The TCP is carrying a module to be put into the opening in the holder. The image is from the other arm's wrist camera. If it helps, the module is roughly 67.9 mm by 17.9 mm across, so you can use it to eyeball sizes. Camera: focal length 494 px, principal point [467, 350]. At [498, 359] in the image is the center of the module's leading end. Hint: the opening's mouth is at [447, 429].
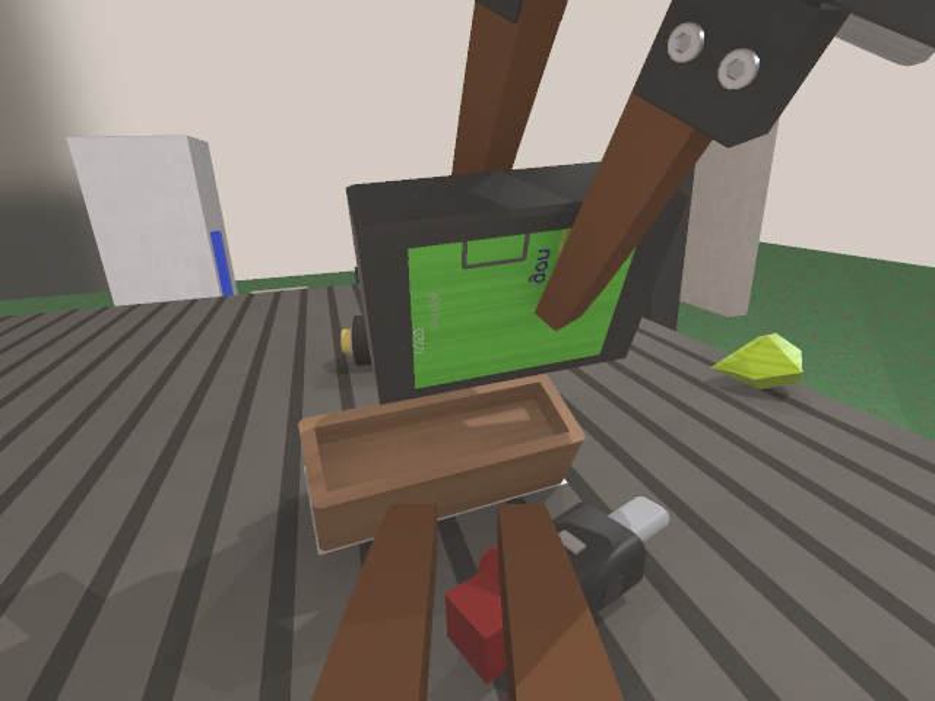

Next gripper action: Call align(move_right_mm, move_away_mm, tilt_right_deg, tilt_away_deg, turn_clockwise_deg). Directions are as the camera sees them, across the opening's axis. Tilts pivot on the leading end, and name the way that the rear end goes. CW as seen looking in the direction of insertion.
align(-9.8, -13.0, 5, 2, -5)

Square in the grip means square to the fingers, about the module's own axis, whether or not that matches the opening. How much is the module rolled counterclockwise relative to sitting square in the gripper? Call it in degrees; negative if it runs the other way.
-26

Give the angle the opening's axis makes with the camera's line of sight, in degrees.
37°

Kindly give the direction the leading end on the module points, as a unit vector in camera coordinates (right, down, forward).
[-0.04, 0.69, 0.72]

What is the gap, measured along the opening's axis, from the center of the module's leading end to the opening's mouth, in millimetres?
19.0 mm

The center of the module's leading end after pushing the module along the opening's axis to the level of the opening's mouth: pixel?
[487, 402]
